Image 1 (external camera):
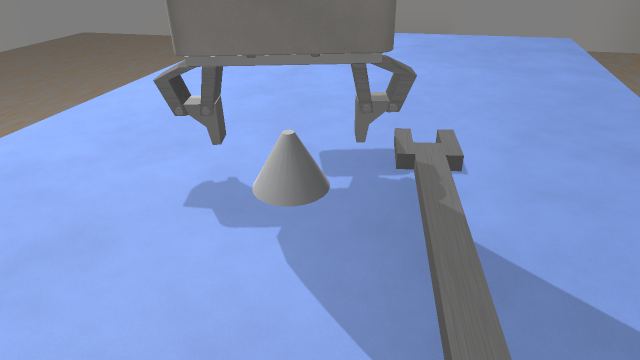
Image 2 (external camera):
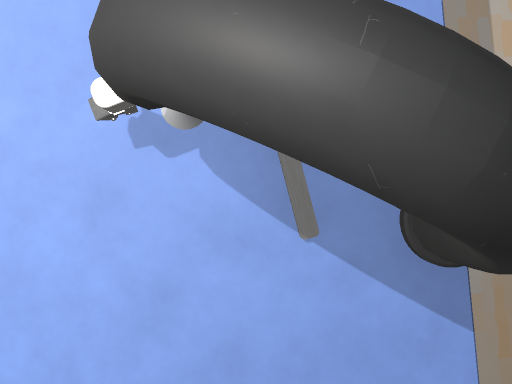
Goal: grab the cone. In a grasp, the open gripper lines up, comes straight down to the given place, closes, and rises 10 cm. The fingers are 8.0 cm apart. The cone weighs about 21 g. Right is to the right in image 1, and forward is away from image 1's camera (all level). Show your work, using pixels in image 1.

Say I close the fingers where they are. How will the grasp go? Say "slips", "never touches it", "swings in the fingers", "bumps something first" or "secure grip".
Open fingertips: (223, 139) and (355, 136)
Their height above the table: 2.5 cm
Way in: clear.
The fingers overlap it by 0.5 cm from their tips.
They meet a corner or a slope.
That's too steep for friction to hold.
Answer: slips
